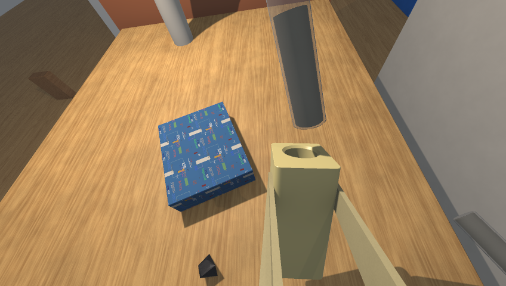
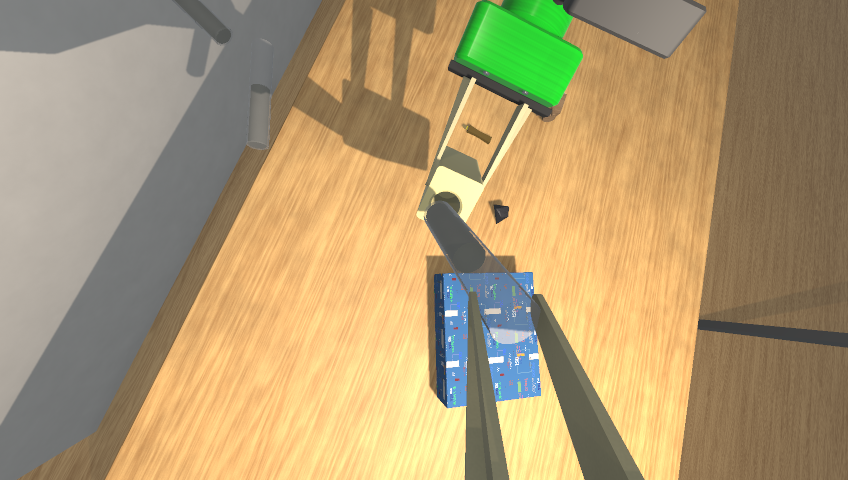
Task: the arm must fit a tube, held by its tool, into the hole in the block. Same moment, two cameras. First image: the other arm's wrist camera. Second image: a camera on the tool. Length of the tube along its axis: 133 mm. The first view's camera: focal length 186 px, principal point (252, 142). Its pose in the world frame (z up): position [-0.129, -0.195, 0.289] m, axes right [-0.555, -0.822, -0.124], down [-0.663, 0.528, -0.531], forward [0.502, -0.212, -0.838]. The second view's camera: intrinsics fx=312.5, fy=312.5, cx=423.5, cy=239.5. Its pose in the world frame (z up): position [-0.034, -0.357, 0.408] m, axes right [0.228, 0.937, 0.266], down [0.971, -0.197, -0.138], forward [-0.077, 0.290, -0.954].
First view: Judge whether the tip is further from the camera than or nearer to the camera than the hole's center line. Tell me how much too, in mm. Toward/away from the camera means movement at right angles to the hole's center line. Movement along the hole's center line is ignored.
Further, 2.3 mm
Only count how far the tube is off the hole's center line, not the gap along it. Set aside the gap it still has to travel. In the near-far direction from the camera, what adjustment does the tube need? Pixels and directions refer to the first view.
Move it nearer the camera.
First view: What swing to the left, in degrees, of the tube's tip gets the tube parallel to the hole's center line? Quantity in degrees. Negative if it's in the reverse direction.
14.2
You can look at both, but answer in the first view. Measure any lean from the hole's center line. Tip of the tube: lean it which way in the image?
Left
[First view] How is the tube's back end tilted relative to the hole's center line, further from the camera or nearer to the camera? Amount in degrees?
Nearer, 11.6°
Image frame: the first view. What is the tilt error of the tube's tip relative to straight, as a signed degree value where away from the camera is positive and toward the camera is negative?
+11.6°
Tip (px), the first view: (309, 123)
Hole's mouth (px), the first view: (300, 151)
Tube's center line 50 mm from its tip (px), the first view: (297, 54)
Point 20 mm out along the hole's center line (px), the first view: (303, 126)
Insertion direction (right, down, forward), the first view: [0.00, 0.95, 0.31]
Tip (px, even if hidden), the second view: (438, 214)
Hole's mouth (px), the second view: (445, 206)
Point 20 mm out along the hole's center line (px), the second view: (444, 214)
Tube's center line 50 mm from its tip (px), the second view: (457, 241)
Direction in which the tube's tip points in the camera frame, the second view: [-0.22, -0.43, 0.88]
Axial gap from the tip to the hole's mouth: 22.5 mm
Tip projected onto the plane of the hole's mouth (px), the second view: (439, 205)
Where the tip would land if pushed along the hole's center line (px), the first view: (306, 150)
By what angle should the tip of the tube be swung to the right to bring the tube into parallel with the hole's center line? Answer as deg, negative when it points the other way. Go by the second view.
18.1
